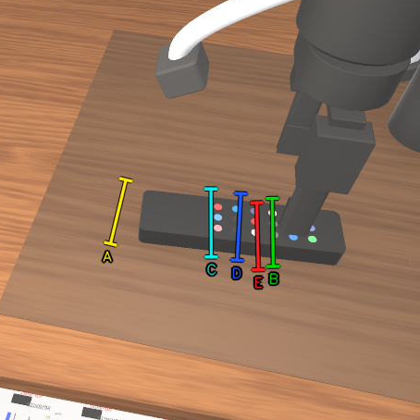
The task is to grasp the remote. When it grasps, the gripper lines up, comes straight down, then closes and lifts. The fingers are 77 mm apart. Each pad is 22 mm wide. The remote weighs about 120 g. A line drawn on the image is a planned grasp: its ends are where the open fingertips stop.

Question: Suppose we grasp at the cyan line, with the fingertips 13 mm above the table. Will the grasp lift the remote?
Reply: Yes
